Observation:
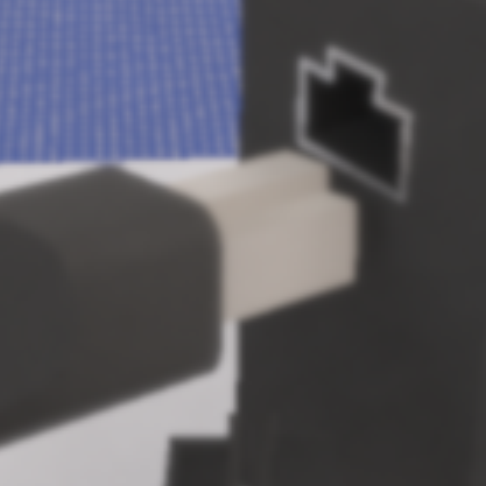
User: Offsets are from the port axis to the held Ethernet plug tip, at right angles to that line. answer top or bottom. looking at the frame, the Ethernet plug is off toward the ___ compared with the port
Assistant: bottom

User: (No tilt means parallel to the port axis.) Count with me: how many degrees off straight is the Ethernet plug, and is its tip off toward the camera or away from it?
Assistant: 3.2 degrees, away from the camera.

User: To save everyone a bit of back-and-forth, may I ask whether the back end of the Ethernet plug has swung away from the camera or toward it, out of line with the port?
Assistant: Toward

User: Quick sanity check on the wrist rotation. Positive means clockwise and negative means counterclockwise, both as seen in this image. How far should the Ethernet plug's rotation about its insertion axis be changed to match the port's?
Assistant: 8.4°

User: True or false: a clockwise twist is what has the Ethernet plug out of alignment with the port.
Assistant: False

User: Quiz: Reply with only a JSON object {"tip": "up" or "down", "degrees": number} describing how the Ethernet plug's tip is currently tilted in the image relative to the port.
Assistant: {"tip": "down", "degrees": 4.4}

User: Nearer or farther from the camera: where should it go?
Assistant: nearer
